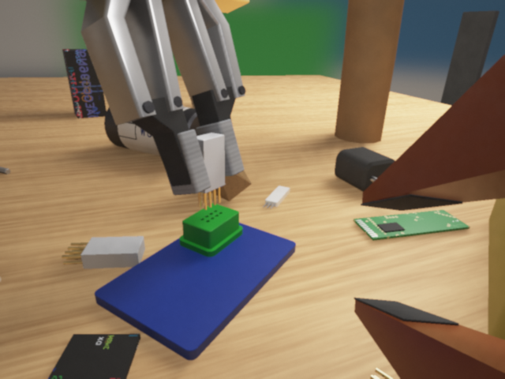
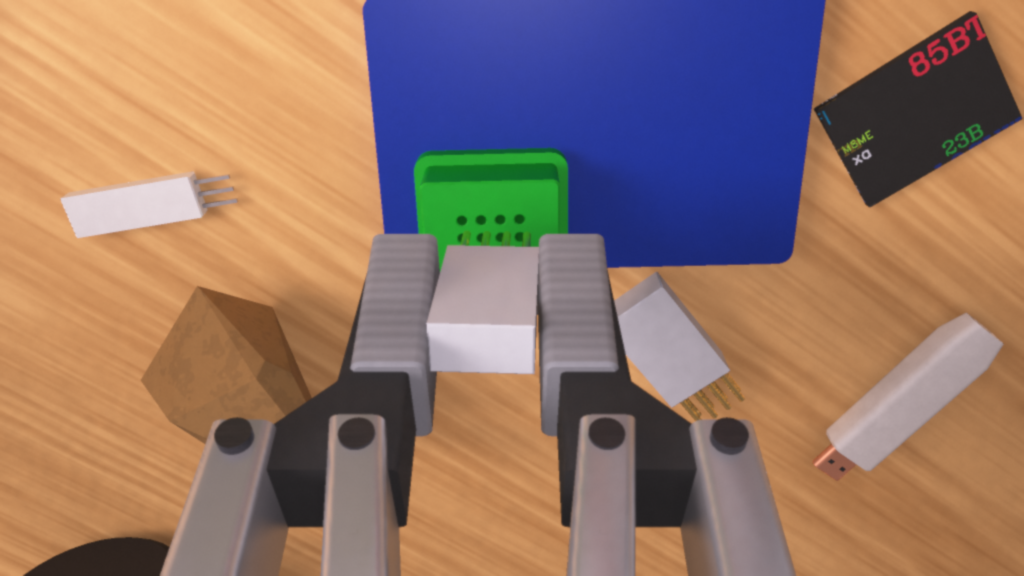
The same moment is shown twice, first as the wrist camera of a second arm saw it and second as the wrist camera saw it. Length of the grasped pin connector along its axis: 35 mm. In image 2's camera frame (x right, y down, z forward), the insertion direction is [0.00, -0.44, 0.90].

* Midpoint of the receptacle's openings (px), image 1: [211, 215]
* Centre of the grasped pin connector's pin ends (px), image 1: [209, 204]
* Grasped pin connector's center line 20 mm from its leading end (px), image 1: [208, 166]
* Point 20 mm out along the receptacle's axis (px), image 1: [210, 179]
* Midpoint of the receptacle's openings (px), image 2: [491, 229]
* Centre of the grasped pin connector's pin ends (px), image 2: [497, 243]
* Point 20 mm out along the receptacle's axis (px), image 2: [488, 275]
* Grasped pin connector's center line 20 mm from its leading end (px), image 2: [488, 298]
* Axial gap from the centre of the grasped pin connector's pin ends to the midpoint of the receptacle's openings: 6.8 mm
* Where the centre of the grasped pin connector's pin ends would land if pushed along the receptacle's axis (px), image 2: [497, 229]
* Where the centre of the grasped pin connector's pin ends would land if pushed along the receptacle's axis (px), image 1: [210, 216]

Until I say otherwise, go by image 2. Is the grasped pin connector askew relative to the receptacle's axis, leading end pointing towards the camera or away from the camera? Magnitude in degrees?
3 degrees towards

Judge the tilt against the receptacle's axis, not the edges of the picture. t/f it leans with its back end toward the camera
false

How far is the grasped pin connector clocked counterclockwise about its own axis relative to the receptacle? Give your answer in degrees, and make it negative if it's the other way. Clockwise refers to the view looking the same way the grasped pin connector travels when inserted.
-1

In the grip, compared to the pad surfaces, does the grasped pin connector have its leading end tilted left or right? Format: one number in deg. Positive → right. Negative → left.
3

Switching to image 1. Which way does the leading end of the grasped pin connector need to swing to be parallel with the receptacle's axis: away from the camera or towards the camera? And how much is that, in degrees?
4 degrees away

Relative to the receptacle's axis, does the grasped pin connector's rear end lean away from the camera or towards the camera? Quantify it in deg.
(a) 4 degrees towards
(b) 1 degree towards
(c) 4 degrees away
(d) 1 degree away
c
